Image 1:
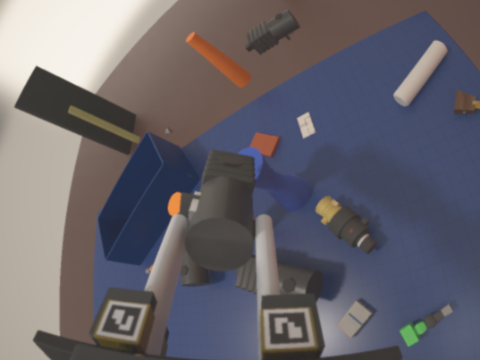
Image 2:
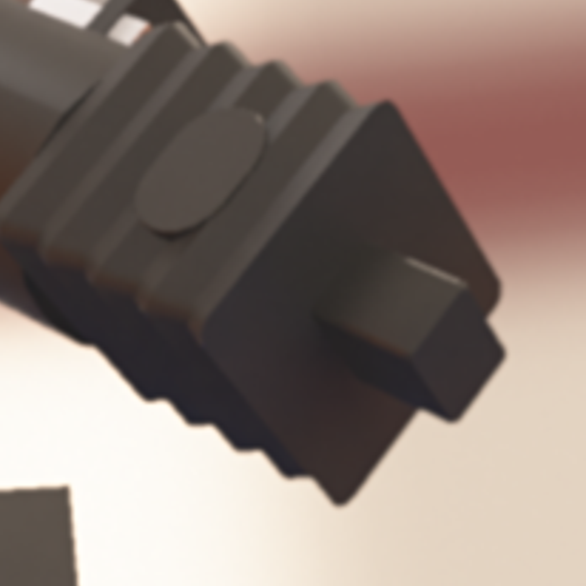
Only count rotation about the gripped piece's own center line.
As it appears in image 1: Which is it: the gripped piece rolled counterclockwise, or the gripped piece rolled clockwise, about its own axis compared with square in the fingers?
Clockwise
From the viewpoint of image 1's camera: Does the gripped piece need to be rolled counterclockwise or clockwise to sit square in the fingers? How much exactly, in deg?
Counterclockwise, 12 degrees
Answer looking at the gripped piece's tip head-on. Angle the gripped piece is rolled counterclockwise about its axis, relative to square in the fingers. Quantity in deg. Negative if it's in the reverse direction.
12
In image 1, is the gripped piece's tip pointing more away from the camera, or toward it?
Away
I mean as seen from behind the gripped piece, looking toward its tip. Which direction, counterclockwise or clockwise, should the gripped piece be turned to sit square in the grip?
Counterclockwise
